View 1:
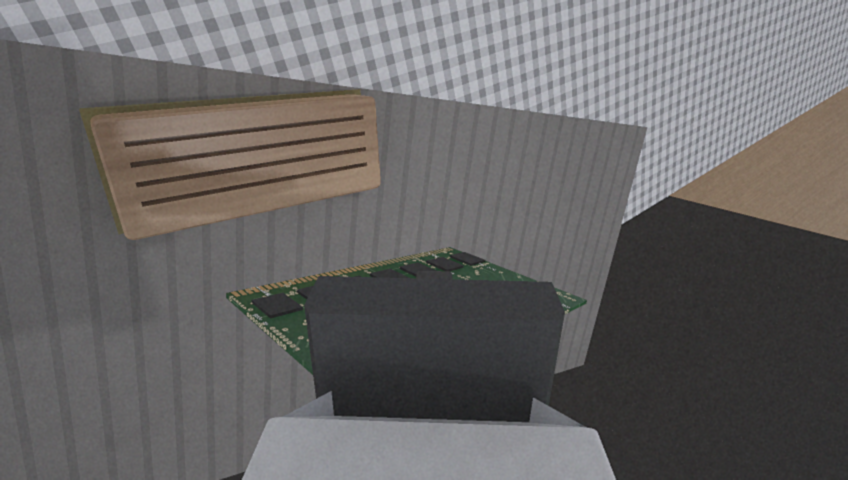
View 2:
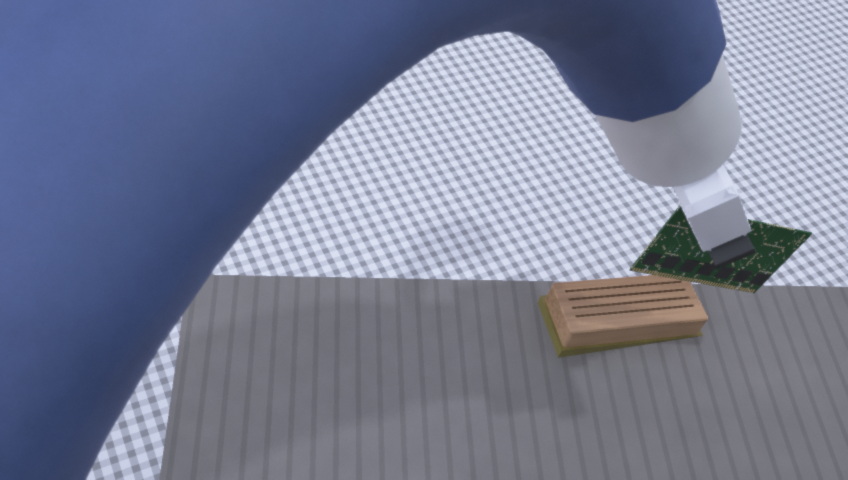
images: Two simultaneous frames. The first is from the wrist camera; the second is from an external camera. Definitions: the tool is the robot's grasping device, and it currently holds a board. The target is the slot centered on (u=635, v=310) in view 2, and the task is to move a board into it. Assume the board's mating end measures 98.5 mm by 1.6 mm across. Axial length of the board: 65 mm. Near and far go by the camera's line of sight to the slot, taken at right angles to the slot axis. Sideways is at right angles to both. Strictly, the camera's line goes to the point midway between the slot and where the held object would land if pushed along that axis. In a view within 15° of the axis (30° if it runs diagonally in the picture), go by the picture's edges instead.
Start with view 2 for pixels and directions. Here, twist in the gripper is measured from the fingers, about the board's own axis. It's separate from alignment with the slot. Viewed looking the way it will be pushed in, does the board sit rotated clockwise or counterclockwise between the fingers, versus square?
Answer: clockwise

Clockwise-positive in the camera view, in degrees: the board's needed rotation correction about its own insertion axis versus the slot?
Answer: -10°

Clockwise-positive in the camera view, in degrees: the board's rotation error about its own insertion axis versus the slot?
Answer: 10°

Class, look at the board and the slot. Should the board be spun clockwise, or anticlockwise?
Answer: anticlockwise

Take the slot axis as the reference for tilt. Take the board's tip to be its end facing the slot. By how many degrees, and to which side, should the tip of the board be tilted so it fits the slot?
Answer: 6° to the right

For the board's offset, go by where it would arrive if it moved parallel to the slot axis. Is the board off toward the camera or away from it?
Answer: toward

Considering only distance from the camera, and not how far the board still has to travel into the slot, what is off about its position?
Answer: It is too close to the camera

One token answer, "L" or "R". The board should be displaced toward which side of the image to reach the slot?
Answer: L

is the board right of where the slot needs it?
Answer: yes

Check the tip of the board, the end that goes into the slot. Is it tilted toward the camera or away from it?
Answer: Toward the camera

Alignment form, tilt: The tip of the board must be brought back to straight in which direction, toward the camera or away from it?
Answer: The tip must be brought back 6° away from the camera.

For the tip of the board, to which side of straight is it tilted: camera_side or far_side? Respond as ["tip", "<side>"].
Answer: ["tip", "camera_side"]
